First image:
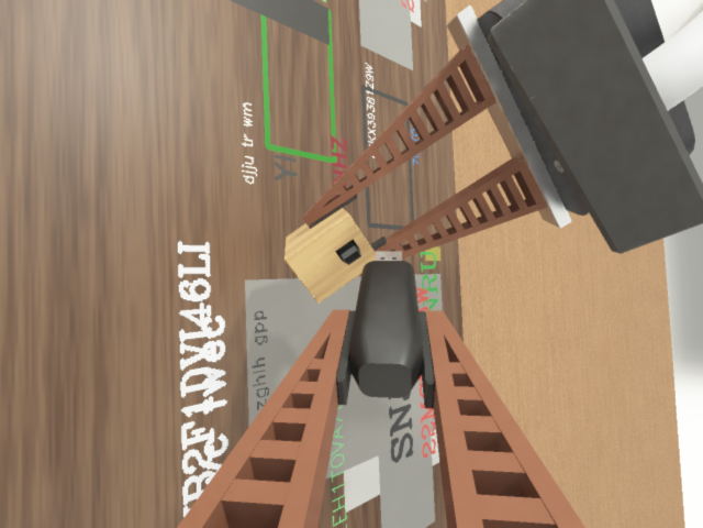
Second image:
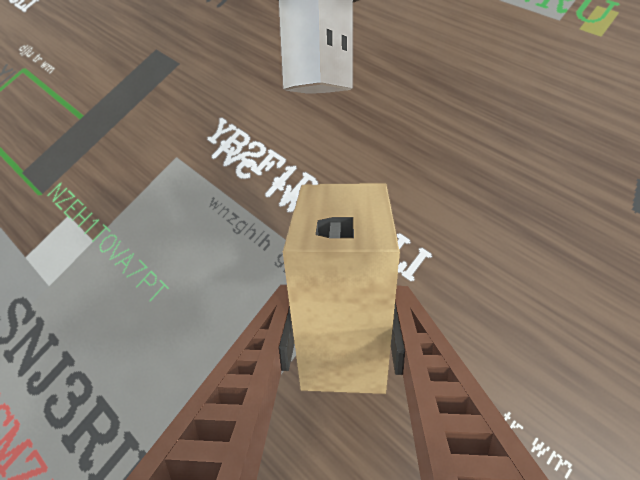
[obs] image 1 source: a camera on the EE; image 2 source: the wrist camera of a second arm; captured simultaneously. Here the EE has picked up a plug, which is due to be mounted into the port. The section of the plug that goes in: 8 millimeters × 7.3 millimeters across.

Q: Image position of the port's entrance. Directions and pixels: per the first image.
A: (349, 253)
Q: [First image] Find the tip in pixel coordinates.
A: (388, 261)
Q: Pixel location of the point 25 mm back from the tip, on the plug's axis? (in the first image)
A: (387, 302)
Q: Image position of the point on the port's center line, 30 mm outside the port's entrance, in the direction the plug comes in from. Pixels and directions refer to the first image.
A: (363, 275)
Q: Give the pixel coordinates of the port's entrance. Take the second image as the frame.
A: (334, 227)
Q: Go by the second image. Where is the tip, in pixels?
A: (316, 90)
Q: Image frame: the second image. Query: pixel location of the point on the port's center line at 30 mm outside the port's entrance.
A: (330, 67)
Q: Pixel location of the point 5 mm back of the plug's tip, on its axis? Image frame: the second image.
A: (314, 50)
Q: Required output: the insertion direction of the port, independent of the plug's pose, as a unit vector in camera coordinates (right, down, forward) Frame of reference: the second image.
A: [0.05, 0.83, 0.56]
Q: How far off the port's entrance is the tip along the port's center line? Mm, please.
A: 28 mm
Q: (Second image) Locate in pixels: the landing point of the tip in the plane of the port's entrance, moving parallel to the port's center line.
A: (324, 252)
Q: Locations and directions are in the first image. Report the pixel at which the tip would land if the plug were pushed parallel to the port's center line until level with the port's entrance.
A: (371, 243)
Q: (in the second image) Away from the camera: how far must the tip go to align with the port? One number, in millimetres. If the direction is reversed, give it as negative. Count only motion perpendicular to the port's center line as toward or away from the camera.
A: 9
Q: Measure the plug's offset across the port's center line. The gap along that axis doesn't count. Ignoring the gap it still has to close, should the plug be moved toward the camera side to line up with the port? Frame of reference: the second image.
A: No
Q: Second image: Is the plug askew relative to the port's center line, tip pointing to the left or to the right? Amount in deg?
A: 1.1 degrees left
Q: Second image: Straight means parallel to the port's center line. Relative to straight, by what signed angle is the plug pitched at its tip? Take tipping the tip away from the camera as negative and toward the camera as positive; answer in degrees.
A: +17.3°
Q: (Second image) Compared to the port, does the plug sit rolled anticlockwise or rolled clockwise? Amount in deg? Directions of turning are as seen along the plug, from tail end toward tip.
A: 30.9 degrees clockwise
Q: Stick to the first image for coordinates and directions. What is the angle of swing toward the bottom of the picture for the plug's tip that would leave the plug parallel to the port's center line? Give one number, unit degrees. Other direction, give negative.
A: 9.7
